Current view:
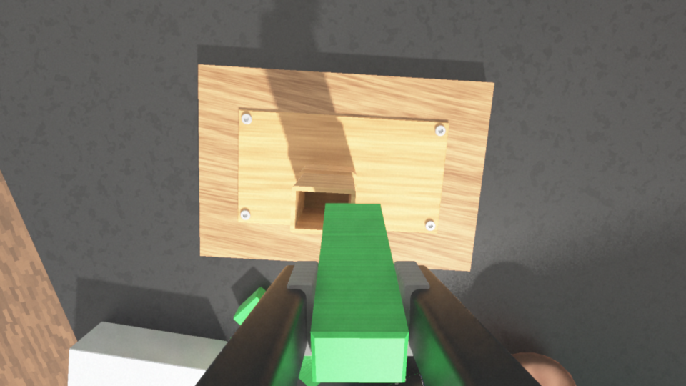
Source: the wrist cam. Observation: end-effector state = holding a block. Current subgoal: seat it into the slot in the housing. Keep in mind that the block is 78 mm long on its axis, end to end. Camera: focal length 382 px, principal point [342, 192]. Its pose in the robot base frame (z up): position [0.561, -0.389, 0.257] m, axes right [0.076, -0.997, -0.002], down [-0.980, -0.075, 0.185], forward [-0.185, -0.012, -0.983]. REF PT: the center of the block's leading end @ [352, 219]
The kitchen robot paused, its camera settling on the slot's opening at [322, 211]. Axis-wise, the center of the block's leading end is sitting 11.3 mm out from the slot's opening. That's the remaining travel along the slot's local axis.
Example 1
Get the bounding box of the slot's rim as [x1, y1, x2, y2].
[294, 190, 351, 231]
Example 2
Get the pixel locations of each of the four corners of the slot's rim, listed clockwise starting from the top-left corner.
[296, 190], [351, 193], [348, 231], [294, 228]
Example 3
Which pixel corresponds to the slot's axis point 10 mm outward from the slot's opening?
[321, 216]
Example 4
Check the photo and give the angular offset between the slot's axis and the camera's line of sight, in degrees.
14
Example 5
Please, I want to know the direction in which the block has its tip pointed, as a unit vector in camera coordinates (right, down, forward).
[0.00, -0.37, 0.93]
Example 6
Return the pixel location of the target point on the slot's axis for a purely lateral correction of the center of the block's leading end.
[321, 217]
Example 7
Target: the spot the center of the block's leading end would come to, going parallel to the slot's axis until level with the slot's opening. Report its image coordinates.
[352, 213]
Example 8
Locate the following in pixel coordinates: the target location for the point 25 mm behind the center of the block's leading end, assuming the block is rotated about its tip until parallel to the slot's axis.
[354, 236]
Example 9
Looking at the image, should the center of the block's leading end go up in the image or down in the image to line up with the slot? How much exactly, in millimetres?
1 mm up
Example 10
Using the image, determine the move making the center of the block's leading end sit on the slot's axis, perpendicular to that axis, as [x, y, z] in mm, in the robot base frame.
[-0.3, 13.5, 0.0]
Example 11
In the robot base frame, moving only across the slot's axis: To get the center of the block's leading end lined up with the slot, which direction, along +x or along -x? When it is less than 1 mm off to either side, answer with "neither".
neither
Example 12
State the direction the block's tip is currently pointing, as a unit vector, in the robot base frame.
[0.19, 0.01, -0.98]
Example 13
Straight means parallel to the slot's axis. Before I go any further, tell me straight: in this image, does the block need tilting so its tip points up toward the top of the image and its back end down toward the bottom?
No
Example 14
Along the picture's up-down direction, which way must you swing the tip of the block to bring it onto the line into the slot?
Downward
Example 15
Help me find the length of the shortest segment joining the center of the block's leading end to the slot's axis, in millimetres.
14
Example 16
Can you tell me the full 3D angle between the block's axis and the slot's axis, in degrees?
11
